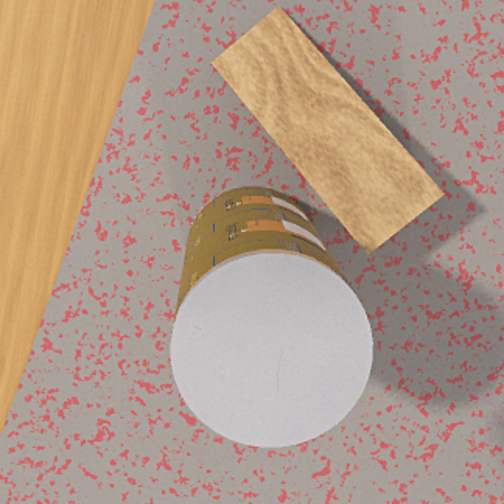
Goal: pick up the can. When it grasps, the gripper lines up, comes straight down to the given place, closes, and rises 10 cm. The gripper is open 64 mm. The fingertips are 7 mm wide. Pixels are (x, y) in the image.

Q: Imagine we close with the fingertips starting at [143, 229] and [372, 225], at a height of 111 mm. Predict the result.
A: It slips out as the fingers close.
